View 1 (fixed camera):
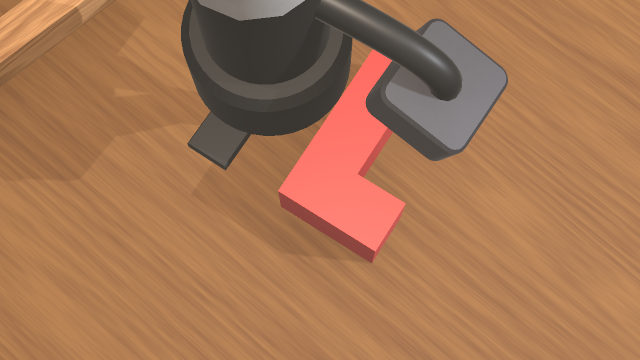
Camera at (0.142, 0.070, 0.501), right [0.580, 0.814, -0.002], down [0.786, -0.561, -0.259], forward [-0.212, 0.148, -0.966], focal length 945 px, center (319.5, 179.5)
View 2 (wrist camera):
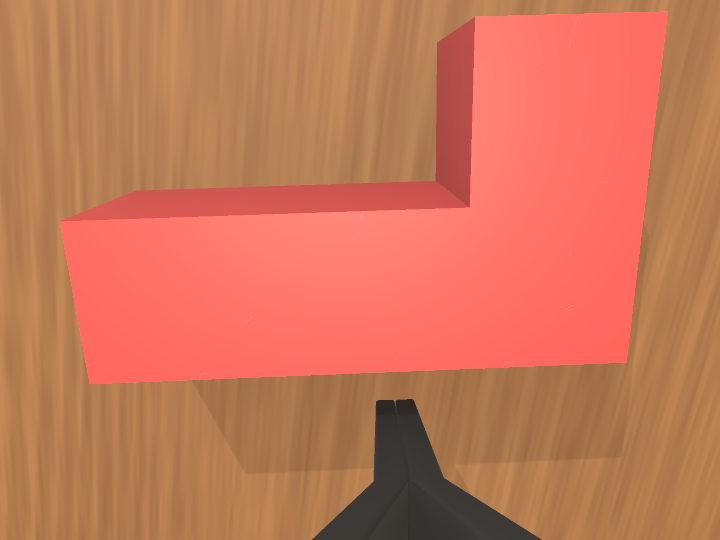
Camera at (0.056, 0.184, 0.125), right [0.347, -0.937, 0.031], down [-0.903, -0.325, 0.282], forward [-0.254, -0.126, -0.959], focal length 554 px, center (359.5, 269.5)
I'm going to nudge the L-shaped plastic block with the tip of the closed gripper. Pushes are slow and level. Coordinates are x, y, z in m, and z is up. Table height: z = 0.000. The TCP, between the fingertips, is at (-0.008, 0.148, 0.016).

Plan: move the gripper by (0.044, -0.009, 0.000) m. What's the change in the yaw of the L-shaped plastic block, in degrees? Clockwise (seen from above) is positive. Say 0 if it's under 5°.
-22

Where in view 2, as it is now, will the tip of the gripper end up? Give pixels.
(511, 281)

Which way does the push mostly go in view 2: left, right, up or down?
up

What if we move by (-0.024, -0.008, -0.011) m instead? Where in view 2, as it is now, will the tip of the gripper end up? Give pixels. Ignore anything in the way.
(388, 504)
